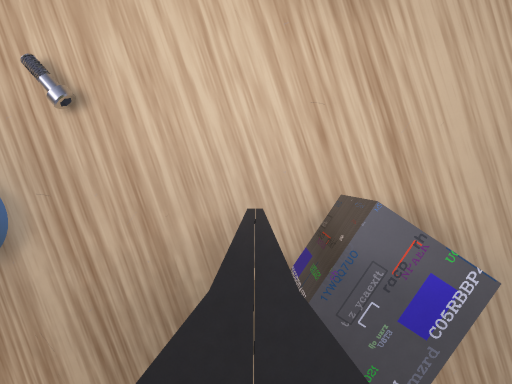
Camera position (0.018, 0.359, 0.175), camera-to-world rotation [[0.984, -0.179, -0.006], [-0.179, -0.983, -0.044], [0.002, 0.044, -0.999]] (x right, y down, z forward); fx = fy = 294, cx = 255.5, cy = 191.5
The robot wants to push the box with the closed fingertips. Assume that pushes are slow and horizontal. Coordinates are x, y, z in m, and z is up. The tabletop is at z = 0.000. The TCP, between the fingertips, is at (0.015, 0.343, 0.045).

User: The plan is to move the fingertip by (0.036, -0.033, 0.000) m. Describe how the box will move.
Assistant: It slides along with almost no turn.

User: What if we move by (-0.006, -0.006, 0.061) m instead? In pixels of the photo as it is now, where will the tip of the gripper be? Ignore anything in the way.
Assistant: (234, 278)

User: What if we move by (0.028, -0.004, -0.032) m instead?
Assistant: (305, 205)

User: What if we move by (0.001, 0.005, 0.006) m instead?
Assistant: (255, 205)
